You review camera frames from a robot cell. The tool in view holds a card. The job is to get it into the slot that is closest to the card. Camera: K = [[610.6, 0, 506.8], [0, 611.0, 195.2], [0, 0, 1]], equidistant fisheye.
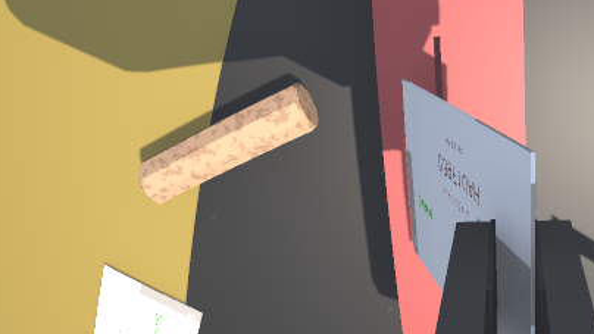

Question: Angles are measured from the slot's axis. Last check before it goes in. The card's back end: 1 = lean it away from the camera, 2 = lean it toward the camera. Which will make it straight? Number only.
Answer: 1

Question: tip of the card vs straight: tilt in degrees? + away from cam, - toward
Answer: +5°

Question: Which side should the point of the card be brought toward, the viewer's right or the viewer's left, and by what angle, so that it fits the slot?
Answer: The viewer's right, 18°

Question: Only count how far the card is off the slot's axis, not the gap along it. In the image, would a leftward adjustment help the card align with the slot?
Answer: No

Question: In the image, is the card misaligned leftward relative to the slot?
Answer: Yes

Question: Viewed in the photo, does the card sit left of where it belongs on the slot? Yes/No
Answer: Yes

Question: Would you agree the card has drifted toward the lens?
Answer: No
